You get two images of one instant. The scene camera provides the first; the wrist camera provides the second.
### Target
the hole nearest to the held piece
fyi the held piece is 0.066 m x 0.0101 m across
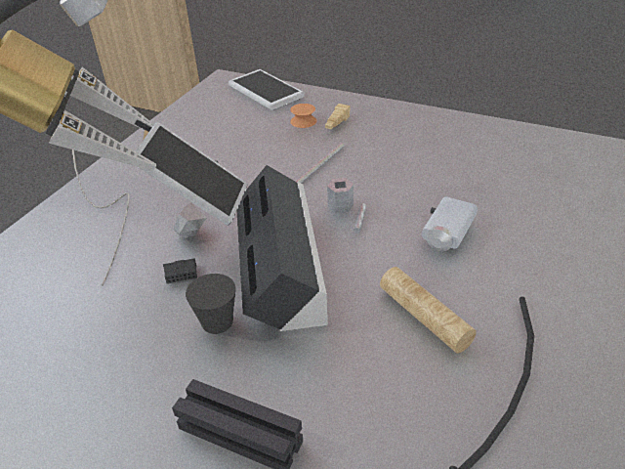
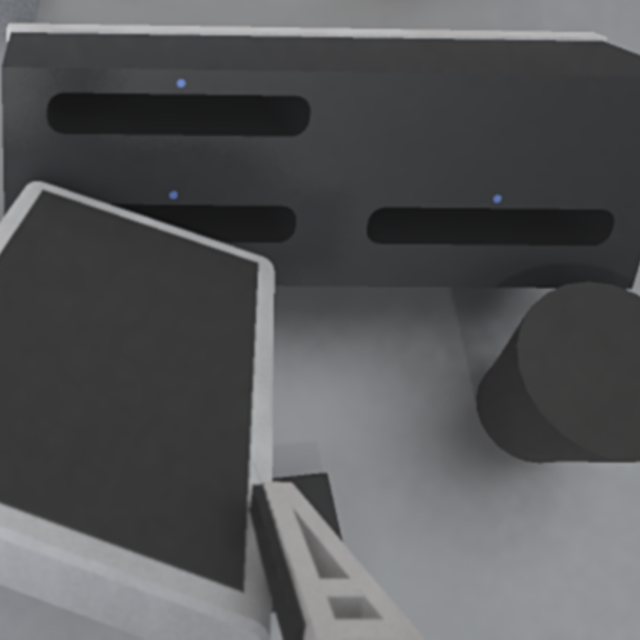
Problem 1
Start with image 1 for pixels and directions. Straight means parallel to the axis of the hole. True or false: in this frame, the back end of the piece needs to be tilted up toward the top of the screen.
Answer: False
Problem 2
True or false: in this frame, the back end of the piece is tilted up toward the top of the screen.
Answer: True
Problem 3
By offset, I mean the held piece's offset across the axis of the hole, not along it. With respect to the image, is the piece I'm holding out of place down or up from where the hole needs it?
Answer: up
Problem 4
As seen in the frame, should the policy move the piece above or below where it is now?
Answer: Below
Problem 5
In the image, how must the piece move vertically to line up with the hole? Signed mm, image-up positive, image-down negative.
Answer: -5.5 mm
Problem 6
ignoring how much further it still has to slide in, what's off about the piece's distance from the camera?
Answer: it's too far
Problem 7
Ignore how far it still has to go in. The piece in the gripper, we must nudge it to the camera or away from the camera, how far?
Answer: To the camera, 5.8 mm.
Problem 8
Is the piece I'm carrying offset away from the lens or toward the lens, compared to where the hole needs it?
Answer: It's offset away from the lens.
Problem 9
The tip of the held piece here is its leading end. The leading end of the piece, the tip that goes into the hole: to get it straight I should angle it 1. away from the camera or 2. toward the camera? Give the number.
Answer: 1
